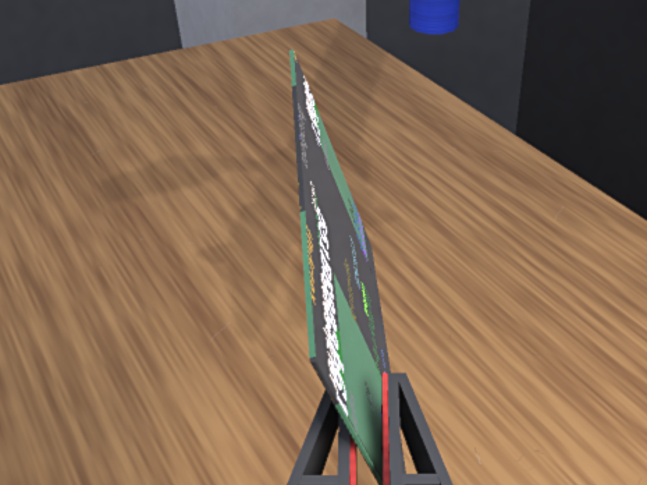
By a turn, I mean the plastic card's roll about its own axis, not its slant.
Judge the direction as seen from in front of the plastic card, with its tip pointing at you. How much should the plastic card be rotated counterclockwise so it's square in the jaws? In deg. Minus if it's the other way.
+16.9

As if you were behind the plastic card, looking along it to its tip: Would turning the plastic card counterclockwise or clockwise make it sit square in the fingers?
Clockwise

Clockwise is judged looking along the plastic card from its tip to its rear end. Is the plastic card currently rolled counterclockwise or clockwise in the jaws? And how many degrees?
16.9 degrees clockwise

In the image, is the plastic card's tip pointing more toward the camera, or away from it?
Away
